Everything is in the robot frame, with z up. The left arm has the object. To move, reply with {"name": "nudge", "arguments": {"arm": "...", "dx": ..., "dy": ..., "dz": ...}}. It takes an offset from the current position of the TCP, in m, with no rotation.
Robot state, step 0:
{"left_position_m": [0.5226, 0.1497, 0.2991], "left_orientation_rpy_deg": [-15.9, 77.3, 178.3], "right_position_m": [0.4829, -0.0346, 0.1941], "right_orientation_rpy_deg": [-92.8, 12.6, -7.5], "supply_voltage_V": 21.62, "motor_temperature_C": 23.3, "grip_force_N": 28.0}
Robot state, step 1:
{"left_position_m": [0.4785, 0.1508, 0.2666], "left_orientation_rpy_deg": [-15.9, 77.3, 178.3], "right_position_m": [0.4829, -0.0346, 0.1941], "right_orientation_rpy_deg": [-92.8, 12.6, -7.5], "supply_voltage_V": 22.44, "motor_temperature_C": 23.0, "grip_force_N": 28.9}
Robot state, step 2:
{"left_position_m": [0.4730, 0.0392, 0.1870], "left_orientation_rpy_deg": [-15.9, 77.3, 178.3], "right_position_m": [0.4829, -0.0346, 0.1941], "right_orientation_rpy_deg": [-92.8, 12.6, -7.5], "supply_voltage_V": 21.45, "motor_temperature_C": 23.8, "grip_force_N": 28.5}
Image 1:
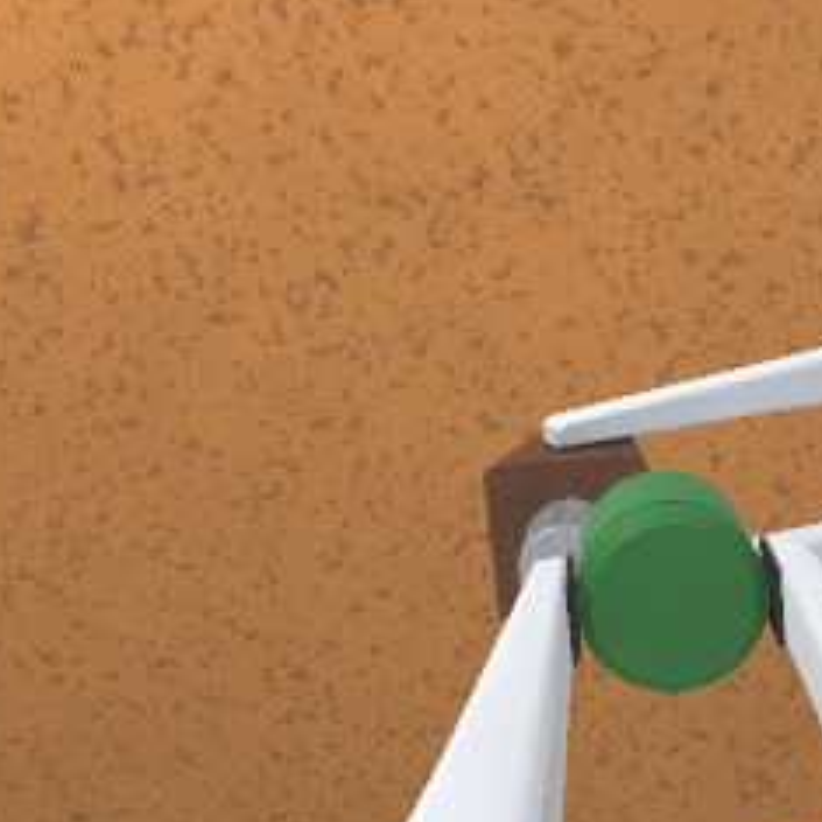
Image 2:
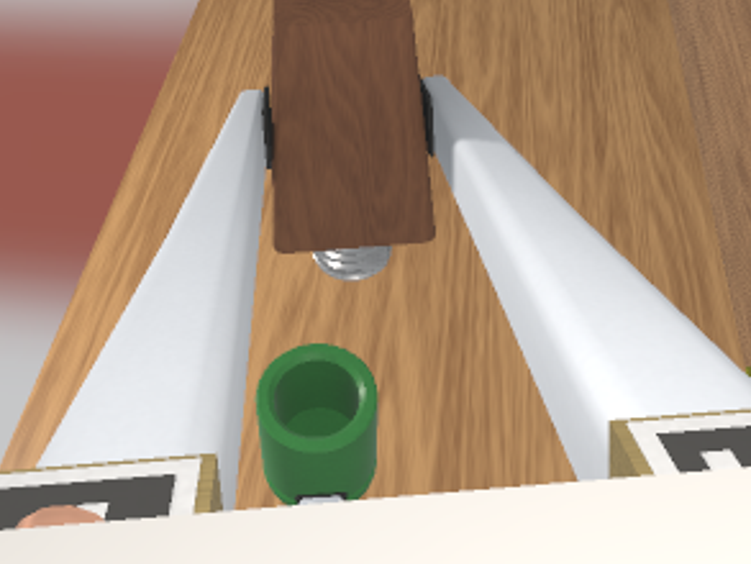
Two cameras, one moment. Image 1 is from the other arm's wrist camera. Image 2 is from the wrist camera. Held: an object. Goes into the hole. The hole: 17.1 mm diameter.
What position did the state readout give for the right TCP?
[0.4829, -0.0346, 0.1941]
